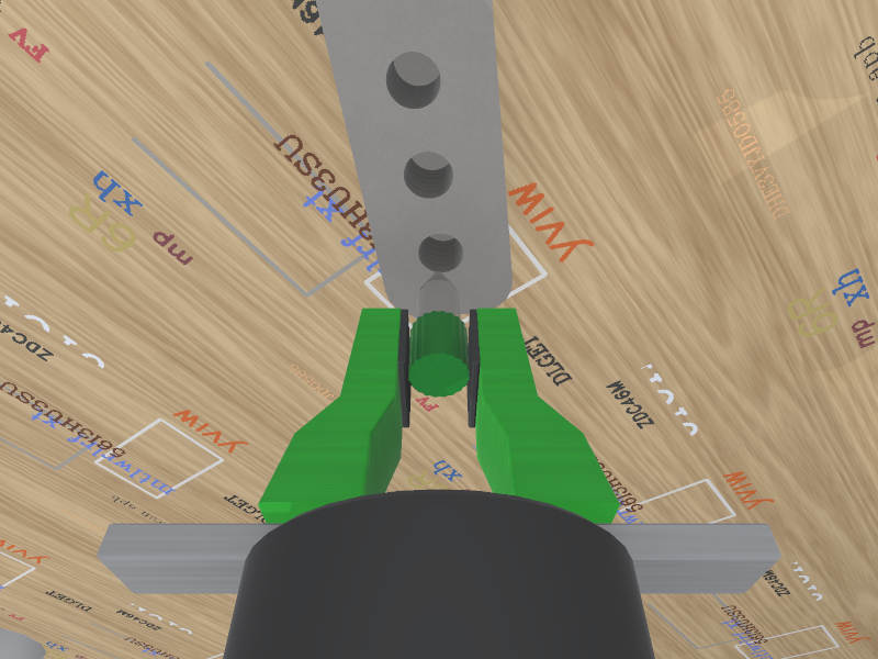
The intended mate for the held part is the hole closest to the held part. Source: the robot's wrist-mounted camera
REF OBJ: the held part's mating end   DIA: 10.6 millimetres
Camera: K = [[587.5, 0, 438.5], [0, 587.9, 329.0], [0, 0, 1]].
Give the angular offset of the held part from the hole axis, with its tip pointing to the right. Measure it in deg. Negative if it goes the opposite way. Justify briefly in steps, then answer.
Tip at (438, 275)
30 mm back along its center line: (438, 351)
If it were straight, that would be at (433, 350)
The difference has a component of 5.8 px to the right
At about 4.46 px/mm, that's 5.8 / 4.46 = 1.3 mm
Its tail end leans asin(1.3 / 30) = 2° that way, so its tip points to the left
Answer: -2
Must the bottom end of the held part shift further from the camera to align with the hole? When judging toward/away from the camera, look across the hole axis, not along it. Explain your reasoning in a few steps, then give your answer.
Tip at (438, 275), hole at (440, 253)
Gap along the axis ≈ 4.3 mm
Pushed straight in, it lands at (439, 266)
Its miss has a component of 13.1 px further from the camera
Scale that way ≈ 3.18 px/mm
Offset = 13.1 / 3.18 = 4.1 mm
Answer: No
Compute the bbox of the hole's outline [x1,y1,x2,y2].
[418, 233, 463, 272]
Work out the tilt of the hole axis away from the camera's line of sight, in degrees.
32°
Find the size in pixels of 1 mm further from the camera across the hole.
3.2
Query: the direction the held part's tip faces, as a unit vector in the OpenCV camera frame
[0.00, -0.64, 0.77]
